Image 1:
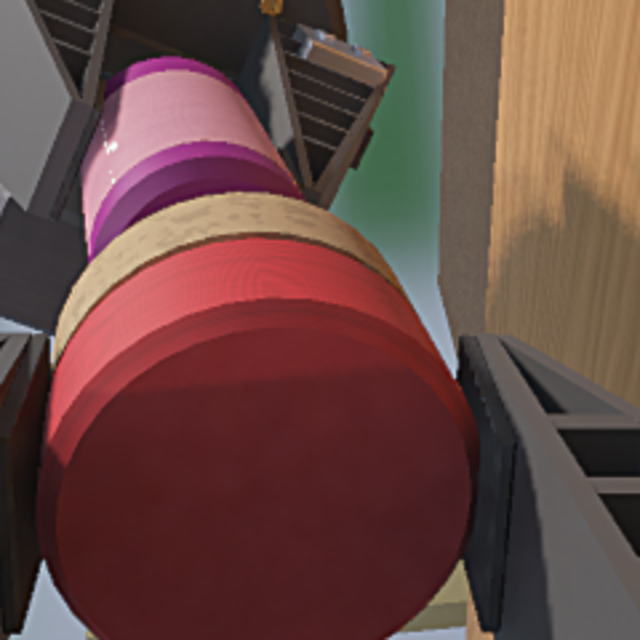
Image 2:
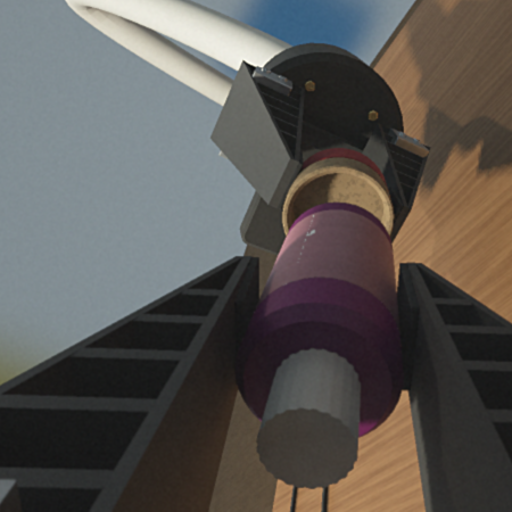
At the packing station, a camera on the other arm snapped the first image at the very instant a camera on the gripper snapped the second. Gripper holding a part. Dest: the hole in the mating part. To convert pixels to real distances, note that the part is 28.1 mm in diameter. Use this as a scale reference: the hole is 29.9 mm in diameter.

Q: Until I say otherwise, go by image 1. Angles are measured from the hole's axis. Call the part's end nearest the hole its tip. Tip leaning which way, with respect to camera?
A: Away from the camera.
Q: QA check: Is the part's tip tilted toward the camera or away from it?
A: The tip is tilted 2.0° away from the camera.
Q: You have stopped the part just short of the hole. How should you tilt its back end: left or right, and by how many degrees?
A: Right, 3.5°
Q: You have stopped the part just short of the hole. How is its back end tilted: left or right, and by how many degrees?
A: Left, 3.5°
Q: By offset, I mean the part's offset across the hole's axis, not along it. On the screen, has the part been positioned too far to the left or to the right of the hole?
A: It has been positioned too far to the left.
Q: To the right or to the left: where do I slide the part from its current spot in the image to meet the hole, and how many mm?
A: To the right, 0.8 mm
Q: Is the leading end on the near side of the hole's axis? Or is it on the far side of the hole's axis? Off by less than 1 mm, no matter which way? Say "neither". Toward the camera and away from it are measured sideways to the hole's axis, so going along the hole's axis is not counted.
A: Far side
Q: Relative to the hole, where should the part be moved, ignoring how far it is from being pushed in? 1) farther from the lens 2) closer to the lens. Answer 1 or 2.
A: 2
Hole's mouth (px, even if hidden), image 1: x=236, y=360
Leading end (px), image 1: x=211, y=272
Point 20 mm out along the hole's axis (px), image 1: x=218, y=274
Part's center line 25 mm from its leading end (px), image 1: x=185, y=194
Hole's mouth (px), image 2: x=338, y=219
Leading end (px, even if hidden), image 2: x=339, y=249
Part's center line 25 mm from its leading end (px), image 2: x=330, y=302
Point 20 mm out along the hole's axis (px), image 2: x=338, y=248
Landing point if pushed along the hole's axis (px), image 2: x=339, y=214
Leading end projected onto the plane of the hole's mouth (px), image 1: x=231, y=376
